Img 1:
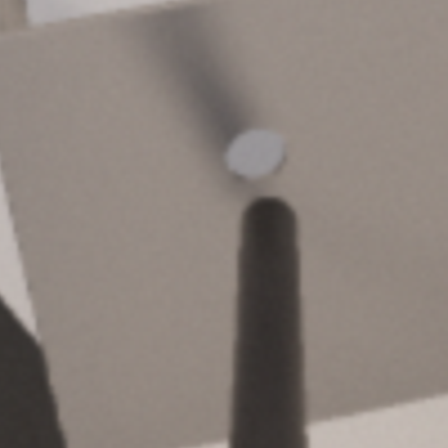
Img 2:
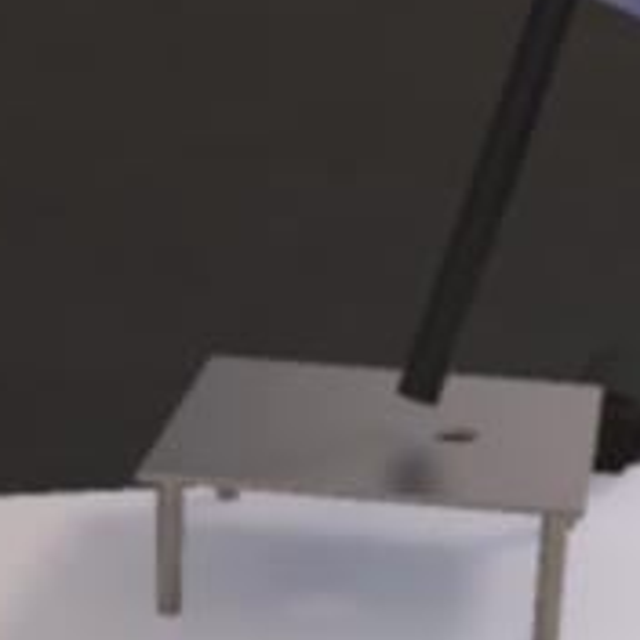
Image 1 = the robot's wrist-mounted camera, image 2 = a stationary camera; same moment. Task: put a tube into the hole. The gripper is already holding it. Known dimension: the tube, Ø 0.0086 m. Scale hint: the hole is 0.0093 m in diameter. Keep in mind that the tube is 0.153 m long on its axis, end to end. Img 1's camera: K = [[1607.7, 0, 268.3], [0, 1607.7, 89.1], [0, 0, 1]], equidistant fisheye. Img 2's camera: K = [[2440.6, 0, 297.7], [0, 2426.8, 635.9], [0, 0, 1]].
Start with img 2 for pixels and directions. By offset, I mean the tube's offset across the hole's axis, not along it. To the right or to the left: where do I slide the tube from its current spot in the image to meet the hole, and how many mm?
To the right, 7.8 mm

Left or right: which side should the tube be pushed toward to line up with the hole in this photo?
right

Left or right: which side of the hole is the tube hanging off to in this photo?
left

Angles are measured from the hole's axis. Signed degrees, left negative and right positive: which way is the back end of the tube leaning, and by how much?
+16°

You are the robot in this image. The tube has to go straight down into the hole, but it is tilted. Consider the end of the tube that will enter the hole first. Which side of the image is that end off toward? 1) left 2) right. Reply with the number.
1

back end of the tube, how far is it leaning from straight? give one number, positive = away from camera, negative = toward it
+8°

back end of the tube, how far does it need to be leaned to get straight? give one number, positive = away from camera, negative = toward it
-8°

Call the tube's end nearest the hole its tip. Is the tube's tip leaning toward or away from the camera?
It's leaning toward the camera.
